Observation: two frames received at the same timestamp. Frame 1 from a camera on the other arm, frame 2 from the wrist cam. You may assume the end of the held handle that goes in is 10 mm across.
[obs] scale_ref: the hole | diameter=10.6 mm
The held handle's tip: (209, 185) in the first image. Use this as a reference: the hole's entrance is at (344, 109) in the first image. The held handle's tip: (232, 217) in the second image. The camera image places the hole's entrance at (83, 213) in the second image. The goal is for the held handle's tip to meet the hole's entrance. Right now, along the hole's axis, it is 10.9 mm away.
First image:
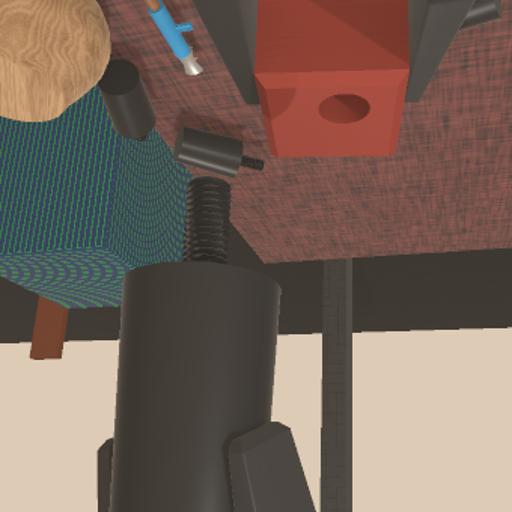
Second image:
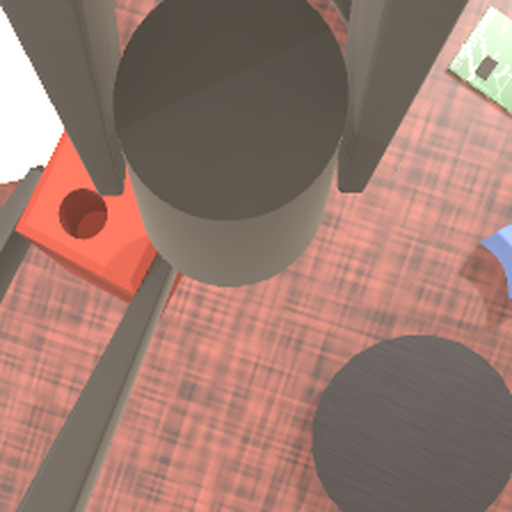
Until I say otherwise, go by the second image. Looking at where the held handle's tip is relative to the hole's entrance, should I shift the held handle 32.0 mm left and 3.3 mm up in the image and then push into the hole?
Yes. It's already straight, so go ahead.
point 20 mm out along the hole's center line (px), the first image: (343, 197)
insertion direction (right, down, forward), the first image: [0.04, -0.96, 0.29]
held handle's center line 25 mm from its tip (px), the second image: (231, 188)
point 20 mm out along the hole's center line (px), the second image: (66, 193)
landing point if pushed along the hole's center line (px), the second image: (232, 227)
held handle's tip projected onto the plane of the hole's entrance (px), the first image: (213, 142)

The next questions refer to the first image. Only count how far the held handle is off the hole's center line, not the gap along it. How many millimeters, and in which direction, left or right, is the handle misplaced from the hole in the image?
28.1 mm, left
